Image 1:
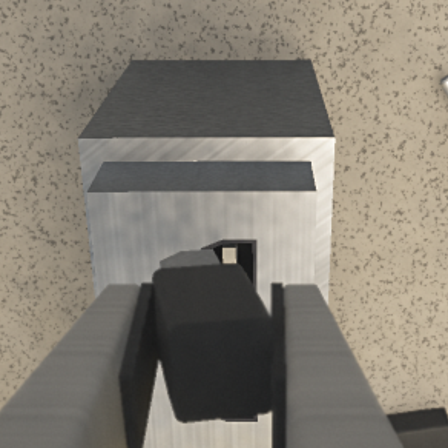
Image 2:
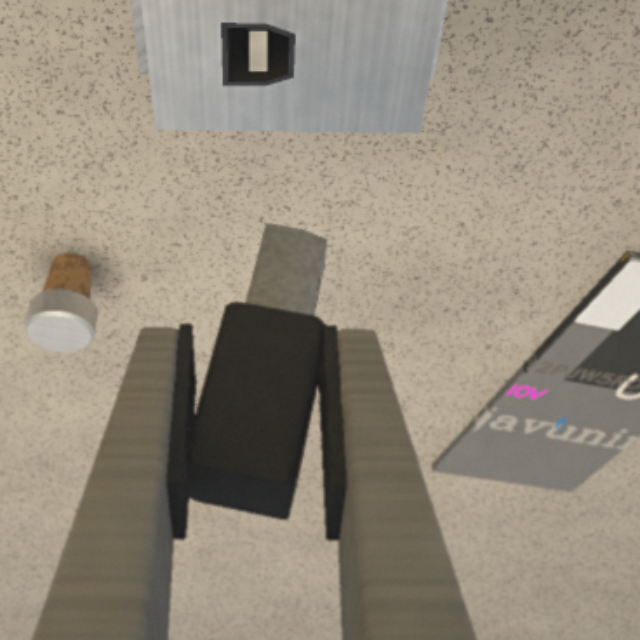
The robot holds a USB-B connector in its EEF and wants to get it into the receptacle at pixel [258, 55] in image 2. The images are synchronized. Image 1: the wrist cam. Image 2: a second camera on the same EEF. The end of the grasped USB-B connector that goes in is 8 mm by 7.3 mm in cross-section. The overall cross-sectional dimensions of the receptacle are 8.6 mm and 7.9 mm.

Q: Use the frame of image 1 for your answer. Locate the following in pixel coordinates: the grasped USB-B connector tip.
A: (187, 278)
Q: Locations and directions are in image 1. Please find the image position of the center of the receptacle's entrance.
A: (229, 267)
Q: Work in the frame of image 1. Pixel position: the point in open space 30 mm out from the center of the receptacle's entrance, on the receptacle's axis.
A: (223, 356)
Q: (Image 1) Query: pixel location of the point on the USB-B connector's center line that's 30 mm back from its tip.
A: (222, 367)
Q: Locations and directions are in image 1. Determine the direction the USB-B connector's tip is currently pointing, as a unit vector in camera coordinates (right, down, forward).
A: [-0.21, -0.39, 0.90]
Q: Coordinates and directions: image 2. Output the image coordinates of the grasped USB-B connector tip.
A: (296, 246)
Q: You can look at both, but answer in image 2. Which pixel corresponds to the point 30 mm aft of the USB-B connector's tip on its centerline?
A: (239, 484)
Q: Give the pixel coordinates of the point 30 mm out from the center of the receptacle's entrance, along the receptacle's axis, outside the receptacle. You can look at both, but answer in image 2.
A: (254, 232)
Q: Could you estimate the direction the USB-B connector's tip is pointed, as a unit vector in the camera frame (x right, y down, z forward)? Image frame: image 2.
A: [0.21, -0.81, 0.55]
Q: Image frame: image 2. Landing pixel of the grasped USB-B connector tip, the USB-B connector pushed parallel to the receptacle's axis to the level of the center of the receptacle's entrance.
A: (294, 109)
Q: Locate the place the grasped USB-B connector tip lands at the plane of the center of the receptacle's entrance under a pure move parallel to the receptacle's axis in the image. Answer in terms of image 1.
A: (197, 216)
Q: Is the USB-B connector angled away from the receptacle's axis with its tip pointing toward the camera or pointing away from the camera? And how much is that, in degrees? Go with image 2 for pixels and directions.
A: toward, 6°
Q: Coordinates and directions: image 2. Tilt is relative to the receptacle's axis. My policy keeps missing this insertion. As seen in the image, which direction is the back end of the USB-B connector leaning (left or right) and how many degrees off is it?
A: Left, 12 degrees
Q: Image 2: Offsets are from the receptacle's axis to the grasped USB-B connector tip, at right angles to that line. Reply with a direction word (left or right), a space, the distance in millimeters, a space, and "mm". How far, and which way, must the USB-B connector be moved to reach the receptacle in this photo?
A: left 4.8 mm
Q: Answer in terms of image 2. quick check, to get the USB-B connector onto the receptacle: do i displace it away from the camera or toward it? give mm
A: toward the camera, 9.1 mm
